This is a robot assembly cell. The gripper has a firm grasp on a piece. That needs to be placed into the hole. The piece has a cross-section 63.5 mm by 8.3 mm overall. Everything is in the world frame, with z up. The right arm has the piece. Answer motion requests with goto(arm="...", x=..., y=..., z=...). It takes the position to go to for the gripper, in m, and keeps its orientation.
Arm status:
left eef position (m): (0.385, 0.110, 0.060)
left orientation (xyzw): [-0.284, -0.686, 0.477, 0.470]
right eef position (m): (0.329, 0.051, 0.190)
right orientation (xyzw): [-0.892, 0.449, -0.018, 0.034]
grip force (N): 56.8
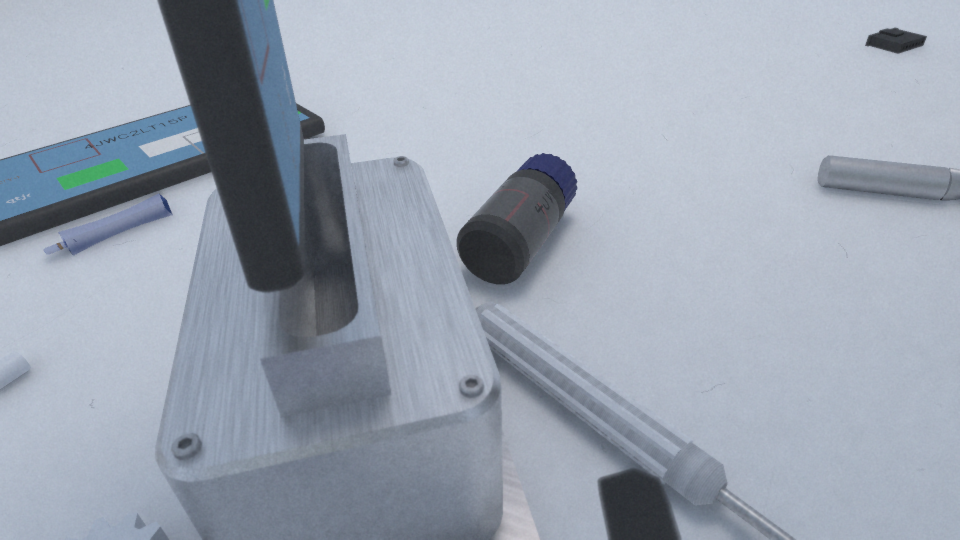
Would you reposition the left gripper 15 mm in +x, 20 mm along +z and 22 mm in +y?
goto(arm="left", x=0.400, y=0.132, z=0.080)
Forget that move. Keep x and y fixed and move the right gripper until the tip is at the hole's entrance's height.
goto(arm="right", x=0.329, y=0.051, z=0.185)
